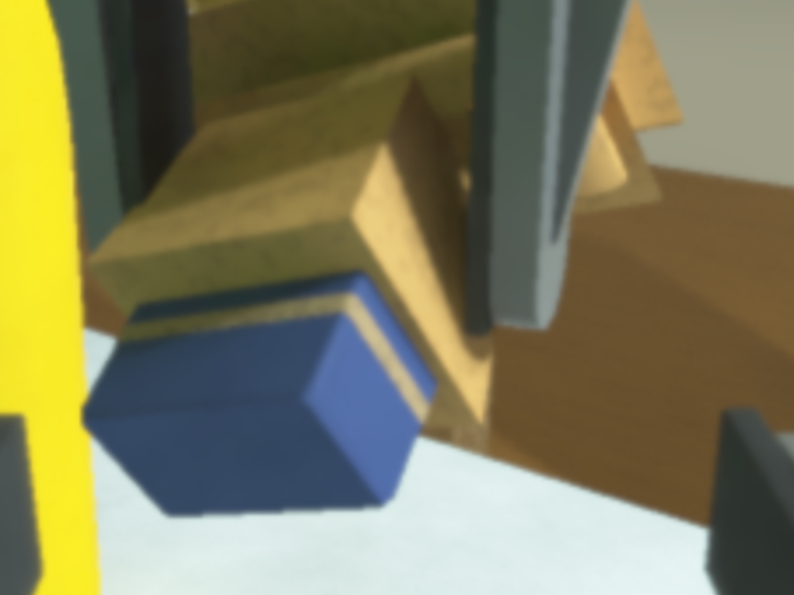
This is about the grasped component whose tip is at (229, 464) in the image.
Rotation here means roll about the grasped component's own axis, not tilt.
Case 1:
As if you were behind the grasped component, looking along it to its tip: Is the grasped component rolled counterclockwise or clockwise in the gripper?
clockwise

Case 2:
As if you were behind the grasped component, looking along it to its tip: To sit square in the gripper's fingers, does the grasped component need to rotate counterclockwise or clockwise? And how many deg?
counterclockwise, 19.8°
